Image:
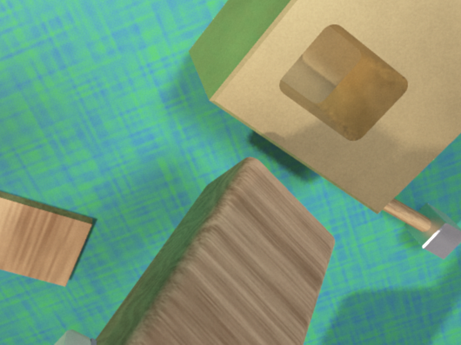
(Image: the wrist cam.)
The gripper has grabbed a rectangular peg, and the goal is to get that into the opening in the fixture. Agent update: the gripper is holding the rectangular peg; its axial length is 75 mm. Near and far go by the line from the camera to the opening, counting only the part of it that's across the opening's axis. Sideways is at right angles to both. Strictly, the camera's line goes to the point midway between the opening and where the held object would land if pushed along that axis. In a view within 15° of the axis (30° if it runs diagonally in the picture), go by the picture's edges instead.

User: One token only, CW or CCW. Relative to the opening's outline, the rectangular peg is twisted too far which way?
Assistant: CW
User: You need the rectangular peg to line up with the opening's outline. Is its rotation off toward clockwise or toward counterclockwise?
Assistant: It's off toward clockwise.
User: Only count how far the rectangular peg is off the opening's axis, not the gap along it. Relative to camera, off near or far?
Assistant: Far
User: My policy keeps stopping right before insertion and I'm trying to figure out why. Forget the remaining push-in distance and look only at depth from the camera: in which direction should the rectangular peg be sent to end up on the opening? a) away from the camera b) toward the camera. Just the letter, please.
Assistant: b
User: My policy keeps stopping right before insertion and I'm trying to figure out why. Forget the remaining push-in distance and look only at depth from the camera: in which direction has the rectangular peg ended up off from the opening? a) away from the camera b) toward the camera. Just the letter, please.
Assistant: a
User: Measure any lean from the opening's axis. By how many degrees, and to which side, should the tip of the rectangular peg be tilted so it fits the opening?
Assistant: 31° to the left
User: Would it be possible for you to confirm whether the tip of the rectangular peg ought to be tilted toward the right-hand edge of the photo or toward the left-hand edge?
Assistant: It ought to be tilted toward the left-hand edge.
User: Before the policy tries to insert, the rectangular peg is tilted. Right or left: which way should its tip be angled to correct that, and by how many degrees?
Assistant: Left, 31 degrees
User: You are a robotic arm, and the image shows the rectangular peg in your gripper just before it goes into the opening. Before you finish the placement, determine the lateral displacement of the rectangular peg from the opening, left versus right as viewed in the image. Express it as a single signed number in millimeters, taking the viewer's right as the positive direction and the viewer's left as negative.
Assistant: -42.8 mm
